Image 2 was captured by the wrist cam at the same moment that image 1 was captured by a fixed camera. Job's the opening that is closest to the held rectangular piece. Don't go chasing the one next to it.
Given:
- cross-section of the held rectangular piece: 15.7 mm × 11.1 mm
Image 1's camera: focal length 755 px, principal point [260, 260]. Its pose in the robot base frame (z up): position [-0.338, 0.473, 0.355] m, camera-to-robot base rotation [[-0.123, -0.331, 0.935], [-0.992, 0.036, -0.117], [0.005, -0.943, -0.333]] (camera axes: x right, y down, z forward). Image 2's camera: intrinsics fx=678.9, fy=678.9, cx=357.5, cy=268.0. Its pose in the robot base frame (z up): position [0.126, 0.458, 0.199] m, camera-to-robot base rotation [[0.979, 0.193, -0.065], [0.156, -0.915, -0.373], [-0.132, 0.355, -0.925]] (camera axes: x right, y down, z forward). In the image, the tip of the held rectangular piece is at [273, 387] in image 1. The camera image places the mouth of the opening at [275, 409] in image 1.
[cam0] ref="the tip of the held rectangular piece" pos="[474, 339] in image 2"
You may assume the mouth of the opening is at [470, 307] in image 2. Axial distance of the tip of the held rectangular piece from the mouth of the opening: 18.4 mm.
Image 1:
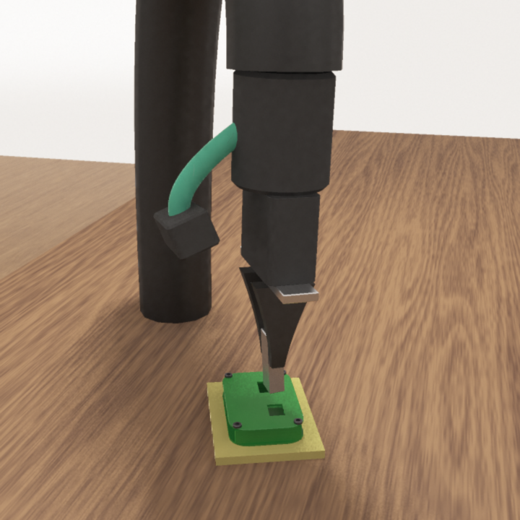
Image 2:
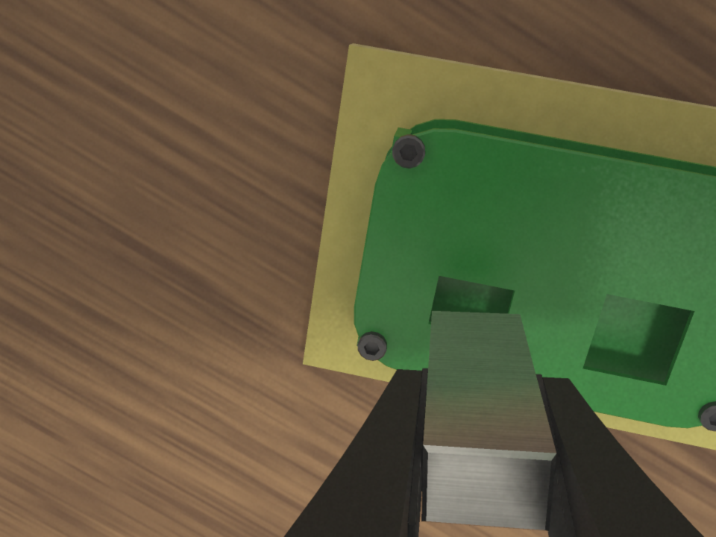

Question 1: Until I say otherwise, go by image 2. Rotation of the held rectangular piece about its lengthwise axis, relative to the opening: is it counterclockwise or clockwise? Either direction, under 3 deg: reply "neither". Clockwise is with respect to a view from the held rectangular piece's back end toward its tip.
Counterclockwise
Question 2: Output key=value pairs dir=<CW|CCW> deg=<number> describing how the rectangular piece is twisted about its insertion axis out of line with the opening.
dir=CCW deg=10
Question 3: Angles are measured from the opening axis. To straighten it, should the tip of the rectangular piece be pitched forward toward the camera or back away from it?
The tip should be pitched forward toward the camera.
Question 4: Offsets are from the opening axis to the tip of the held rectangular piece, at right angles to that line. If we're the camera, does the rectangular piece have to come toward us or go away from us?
away from us
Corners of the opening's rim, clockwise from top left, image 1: [266, 404], [281, 403], [285, 415], [269, 416]
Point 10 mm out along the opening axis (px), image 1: [276, 397]
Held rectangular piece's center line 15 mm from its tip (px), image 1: [273, 369]
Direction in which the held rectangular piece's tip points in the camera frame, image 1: [0.04, 0.94, 0.34]
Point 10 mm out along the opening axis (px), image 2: [471, 328]
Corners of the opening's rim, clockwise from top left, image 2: [438, 275], [515, 290], [502, 338], [428, 323]
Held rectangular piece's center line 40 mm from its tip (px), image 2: [484, 466]
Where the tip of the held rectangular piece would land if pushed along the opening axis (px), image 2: [471, 299]
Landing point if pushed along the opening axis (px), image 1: [273, 410]
